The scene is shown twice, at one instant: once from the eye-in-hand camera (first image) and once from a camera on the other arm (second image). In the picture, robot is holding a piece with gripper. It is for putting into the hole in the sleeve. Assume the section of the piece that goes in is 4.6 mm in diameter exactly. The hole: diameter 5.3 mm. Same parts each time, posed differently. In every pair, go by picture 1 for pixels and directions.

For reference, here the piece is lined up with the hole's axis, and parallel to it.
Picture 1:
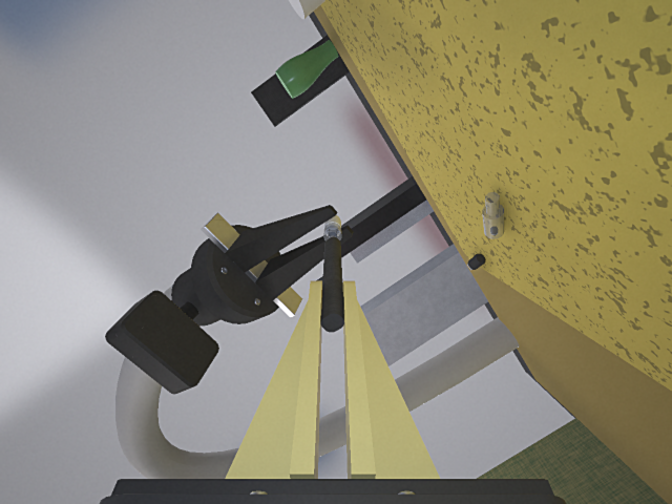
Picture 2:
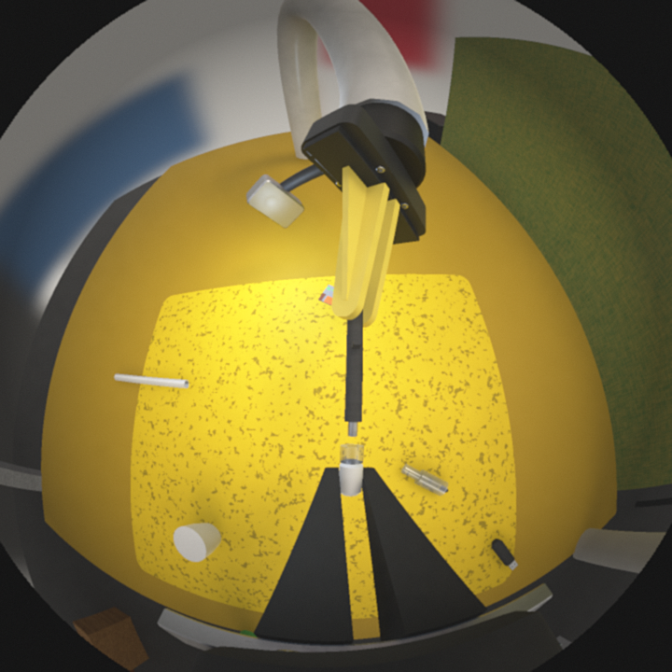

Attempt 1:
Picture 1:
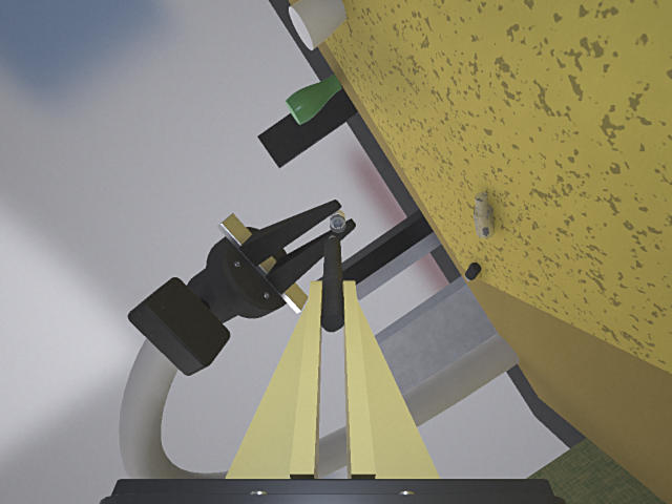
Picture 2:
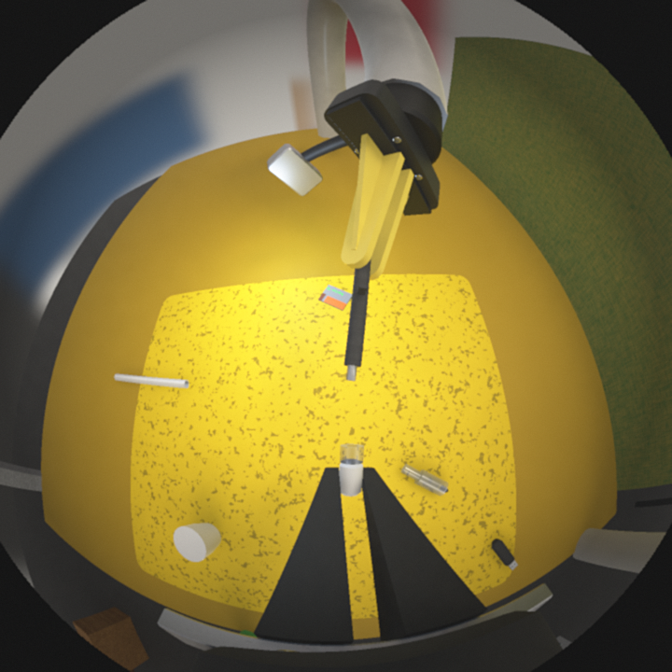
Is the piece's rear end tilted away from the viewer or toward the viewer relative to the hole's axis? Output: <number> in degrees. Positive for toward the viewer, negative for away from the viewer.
-6.5
